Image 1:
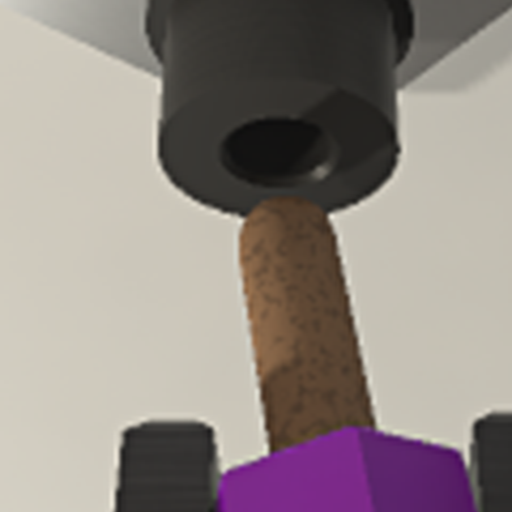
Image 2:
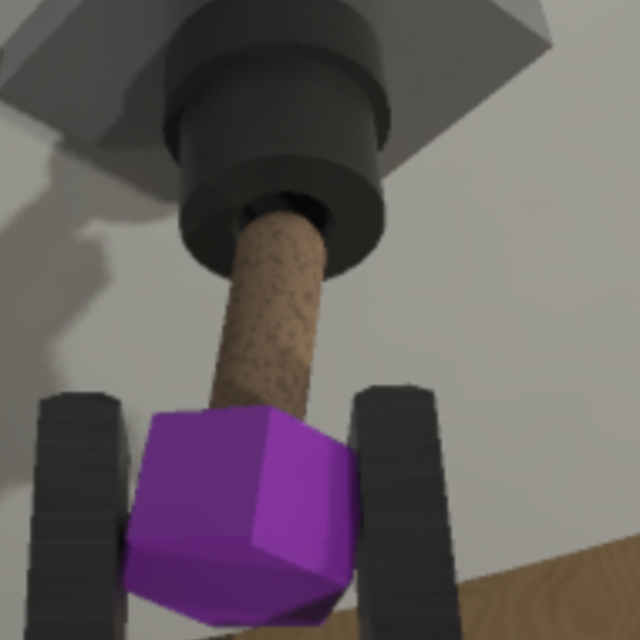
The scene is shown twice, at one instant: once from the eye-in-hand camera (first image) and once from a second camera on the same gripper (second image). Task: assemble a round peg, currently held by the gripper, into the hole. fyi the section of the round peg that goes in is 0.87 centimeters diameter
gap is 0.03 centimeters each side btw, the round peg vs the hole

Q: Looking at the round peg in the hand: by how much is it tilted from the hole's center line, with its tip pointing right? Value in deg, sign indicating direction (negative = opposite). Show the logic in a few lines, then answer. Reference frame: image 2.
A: Tip at (285, 222)
30 mm back along its center line: (244, 490)
If it were straight, that would be at (300, 487)
The difference has a component of 56.3 px left
At about 11.76 px/mm, that's 56.3 / 11.76 = 4.8 mm
Its back end leans asin(4.8 / 30) = 9° that way, so its tip points right
So: 9
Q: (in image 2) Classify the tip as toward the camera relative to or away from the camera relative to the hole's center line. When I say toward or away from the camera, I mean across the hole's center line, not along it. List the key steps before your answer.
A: Image 2: tip at (285, 222), hole at (283, 225)
Image 1: tip at (280, 206), hole at (279, 154)
Let g be the gap along the axis, d the offset away from image 2's camera, and s the offset to the right in image 2
s ≈ 0.3 mm
In image 2 it looks -0.3 mm out along the axis: 0.76 g + 0.65 d = -0.3
In image 1 it looks 4.6 mm out along the axis: 0.81 g - 0.58 d + 0.06 s = 4.6
Solving: g = 2.9 mm, d = -3.9 mm
So: toward
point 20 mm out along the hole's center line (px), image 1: (276, 359)
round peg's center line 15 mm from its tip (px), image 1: (307, 353)
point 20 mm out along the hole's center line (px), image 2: (292, 387)
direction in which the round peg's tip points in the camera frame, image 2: [0.13, -0.70, 0.70]
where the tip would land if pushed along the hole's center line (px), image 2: (284, 200)
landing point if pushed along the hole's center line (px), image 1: (280, 179)
